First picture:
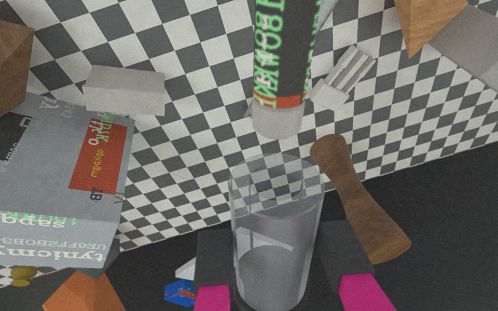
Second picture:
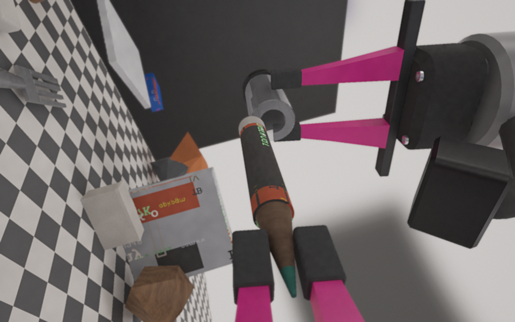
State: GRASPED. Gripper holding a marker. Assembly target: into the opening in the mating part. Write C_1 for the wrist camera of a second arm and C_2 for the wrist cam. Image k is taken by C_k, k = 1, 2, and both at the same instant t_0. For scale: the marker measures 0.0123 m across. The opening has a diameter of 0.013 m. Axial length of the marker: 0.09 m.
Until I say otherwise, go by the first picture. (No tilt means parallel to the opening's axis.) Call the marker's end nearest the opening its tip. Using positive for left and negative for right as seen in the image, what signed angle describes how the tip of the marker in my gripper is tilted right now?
2°

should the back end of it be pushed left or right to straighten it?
left

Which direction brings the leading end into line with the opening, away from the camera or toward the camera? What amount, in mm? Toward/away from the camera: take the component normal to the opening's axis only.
11.4 mm toward

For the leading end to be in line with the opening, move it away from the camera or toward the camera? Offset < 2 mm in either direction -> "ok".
toward

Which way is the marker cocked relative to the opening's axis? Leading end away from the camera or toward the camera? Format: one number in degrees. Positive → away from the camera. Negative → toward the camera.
1
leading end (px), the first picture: (276, 127)
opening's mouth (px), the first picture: (275, 180)
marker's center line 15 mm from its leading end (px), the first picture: (281, 70)
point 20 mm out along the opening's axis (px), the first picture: (279, 104)
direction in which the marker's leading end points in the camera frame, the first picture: [-0.01, 0.78, 0.63]
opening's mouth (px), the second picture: (272, 121)
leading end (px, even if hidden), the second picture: (251, 127)
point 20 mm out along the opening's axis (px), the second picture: (279, 140)
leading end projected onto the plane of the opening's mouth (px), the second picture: (250, 120)
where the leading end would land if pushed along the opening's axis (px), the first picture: (275, 151)

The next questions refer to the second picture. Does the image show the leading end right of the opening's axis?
no

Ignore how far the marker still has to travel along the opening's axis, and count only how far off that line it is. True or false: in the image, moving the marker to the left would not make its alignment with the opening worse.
False
